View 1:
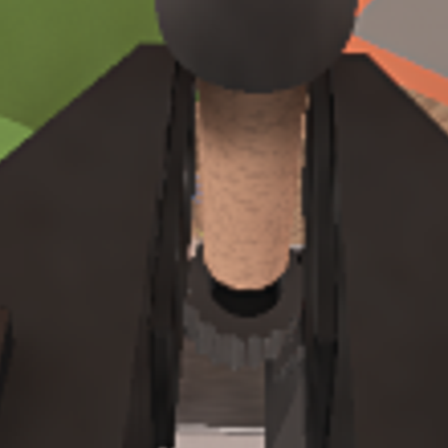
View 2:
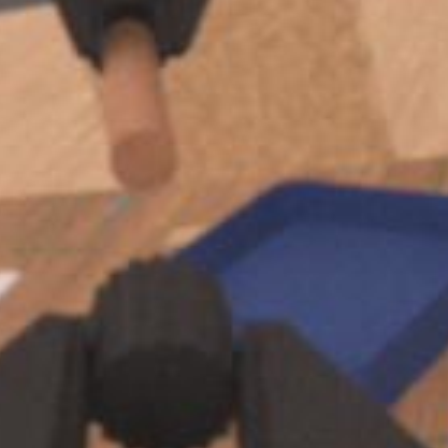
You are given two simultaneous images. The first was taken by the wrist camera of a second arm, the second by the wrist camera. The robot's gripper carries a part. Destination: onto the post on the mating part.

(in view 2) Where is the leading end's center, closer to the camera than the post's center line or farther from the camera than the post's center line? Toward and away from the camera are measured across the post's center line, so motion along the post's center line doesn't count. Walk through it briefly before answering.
View 2: leading end at [160, 313], post at [144, 161]
View 1: leading end at [245, 282], post at [246, 250]
Let g be the gap along the axis, d the offset away from view 2's camera, and s the offset to the right in view 2
s ≈ -0.6 mm
In view 2 it looks 15.7 mm out along the axis: 0.4 g + 0.92 d = 15.7
In view 1 it looks 3.8 mm out along the axis: 0.37 g - 0.93 d + 0.1 s = 3.8
Solving: g = 25.5 mm, d = 6.0 mm
So: farther

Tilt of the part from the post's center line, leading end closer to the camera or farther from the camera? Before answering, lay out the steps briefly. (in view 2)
If it were straight, the part would be seen about 31° from end-on
It's seen about 35° from end-on
Its back end leans 35 - 31 = 4° farther from the camera, so its leading end points closer to the camera
So: closer
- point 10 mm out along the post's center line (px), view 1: [245, 284]
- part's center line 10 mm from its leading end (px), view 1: [240, 305]
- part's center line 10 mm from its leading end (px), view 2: [163, 371]
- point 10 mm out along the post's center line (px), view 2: [149, 197]
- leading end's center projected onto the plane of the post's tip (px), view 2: [145, 205]
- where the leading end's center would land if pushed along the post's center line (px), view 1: [249, 196]

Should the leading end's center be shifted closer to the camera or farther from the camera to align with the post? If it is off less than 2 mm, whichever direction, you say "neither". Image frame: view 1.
closer

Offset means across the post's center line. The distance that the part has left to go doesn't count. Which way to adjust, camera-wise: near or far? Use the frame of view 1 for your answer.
Near.

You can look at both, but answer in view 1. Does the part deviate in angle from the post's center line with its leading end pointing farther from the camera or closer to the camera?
closer

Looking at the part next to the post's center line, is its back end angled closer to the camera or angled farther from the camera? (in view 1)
farther
